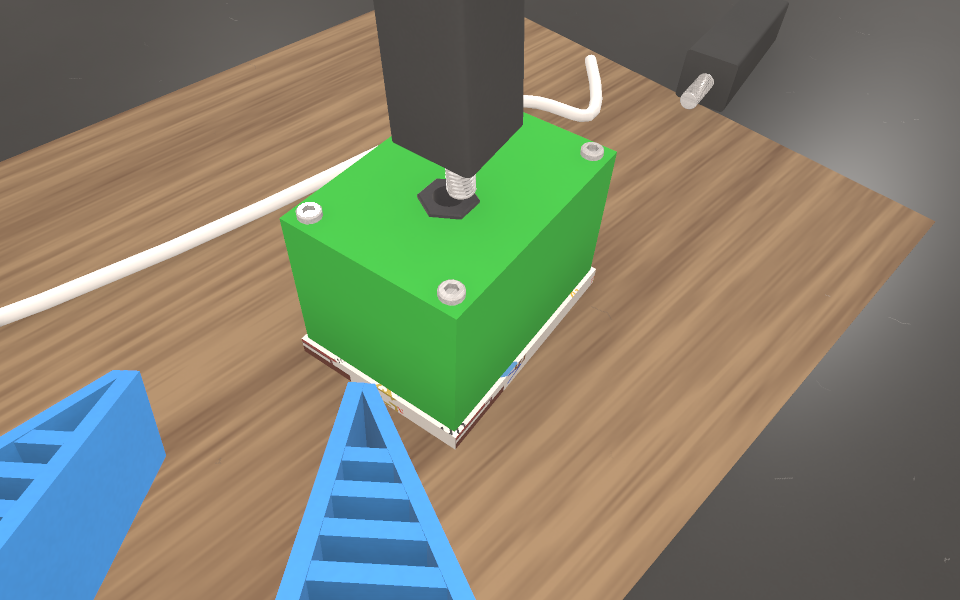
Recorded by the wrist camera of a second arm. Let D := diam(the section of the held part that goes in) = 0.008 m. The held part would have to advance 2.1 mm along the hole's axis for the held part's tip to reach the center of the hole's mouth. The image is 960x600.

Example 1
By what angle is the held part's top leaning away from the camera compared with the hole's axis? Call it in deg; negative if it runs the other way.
-6.2

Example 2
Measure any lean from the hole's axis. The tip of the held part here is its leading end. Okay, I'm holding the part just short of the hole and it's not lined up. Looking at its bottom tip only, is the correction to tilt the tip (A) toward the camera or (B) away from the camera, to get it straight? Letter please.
A

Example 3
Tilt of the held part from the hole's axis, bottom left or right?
Right

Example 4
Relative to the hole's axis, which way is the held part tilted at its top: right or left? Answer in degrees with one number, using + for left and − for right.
3.4

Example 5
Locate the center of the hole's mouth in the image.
(448, 196)

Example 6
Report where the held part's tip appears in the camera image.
(461, 189)

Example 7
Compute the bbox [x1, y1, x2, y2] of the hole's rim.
[432, 185, 464, 206]

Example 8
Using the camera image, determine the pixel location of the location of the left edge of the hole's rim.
(432, 195)

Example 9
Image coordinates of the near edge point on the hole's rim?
(448, 206)

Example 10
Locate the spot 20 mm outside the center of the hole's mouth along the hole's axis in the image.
(448, 133)

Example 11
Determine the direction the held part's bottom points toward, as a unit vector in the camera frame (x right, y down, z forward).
[0.02, 0.57, 0.82]

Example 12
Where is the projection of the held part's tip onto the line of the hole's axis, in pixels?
(448, 190)

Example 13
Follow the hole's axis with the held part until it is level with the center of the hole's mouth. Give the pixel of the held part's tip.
(461, 195)

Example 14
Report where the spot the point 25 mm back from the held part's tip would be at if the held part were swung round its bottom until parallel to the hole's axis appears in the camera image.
(463, 108)
